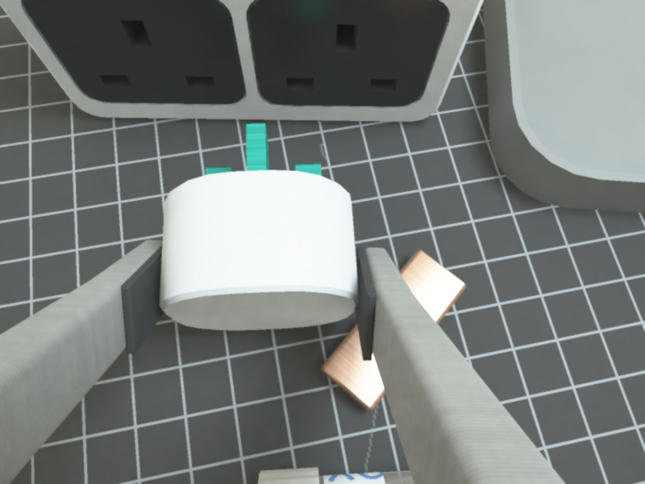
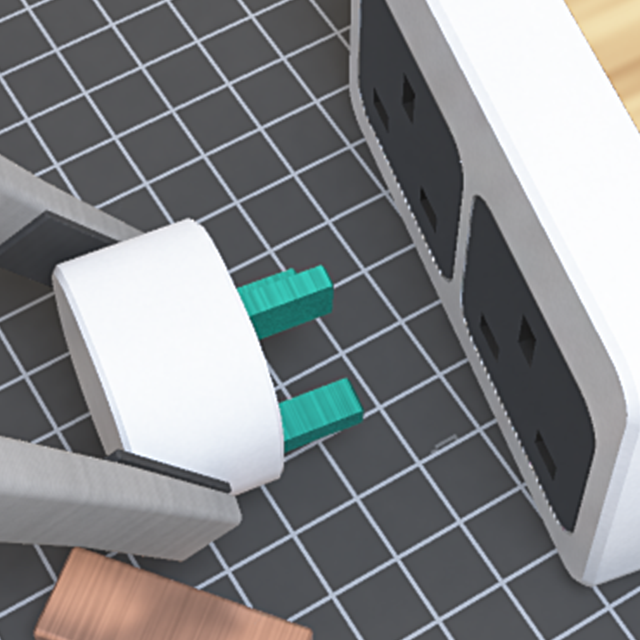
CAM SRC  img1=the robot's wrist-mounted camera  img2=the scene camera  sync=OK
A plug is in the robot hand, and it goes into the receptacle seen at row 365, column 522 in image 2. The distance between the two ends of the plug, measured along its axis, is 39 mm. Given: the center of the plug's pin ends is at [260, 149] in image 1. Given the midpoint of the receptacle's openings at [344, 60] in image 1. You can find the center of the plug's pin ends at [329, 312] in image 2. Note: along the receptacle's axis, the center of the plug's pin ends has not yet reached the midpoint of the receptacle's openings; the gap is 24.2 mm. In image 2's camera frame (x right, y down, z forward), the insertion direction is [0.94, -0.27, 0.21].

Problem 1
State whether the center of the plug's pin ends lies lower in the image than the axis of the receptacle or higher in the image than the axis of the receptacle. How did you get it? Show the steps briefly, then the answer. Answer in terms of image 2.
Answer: Leading end at [329, 312], receptacle at [522, 365]
Gap along the axis ≈ 24.2 mm
Pushed straight in, it lands at [471, 268]
Its miss has a component of 108.1 px toward the top of the picture
Scale that way ≈ 6.46 px/mm
Offset = 108.1 / 6.46 = 16.7 mm
So: Higher
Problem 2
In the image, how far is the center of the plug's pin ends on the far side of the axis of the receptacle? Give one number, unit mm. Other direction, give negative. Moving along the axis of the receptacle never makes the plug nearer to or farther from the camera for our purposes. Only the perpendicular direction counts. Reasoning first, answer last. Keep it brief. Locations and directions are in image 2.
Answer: Image 2: leading end at [329, 312], receptacle at [522, 365]
Image 1: leading end at [260, 149], receptacle at [344, 60]
Let g be the gap along the axis, d the offset away from image 2's camera, and s the offset downward in image 2
s ≈ -16.7 mm
In image 2 it looks 26.0 mm out along the axis: 0.96 g + 0.27 d + 0.01 s = 26.0
In image 1 it looks -19.8 mm across the axis (right is positive): -0.53 d + 0.85 s = -19.8
Solving: g = 24.3 mm, d = 10.6 mm
So: 10.6
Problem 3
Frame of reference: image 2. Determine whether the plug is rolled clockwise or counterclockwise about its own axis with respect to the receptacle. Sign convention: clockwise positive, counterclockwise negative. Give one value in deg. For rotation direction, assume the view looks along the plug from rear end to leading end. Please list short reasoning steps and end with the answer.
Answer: Across its leading end, its midline runs from [294, 242] to [366, 386]
Matched to the receptacle, that would run from [294, 242] to [366, 386]
So it's rolled about 0°
So: 0
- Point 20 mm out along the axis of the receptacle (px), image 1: [345, 130]
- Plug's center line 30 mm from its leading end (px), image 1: [262, 273]
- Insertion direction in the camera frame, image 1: [0.00, -0.94, 0.33]
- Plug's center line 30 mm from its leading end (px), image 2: [149, 379]
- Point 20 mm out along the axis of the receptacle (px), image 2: [400, 405]
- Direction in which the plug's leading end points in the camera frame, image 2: [0.92, -0.32, 0.23]
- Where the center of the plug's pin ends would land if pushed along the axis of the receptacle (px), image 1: [264, 63]
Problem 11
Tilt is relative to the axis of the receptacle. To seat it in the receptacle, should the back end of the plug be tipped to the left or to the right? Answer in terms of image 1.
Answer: left
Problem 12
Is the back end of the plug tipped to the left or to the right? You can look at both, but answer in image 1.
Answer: right
